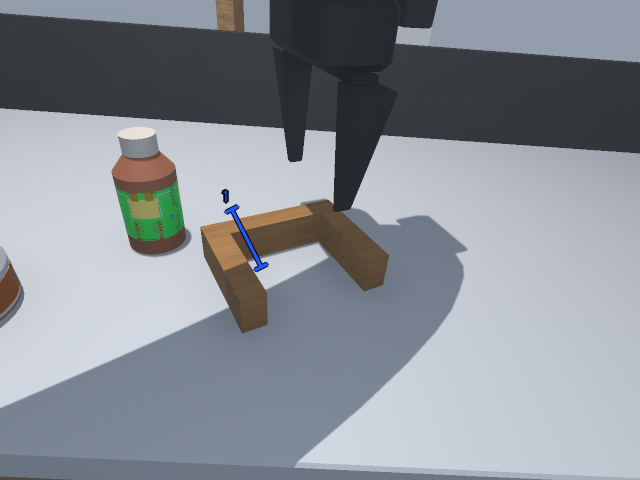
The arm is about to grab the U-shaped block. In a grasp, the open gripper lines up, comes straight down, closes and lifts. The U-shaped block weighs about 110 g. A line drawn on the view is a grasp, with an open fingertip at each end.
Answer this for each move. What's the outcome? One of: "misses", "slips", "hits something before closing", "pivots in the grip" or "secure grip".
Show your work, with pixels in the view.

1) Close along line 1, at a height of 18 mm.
Open fingertips: (231, 209) and (261, 267)
Way in: clear.
The fingers overlap it by 14 mm from their tips.
Width at the pads: 20 mm
Once gripped, the pads press on it head-on.
Weight: about 110 g
Center of mass: (286, 248), 38 mm horizontally from the middle of where it's gripped
The pads can hold that.
Answer: secure grip
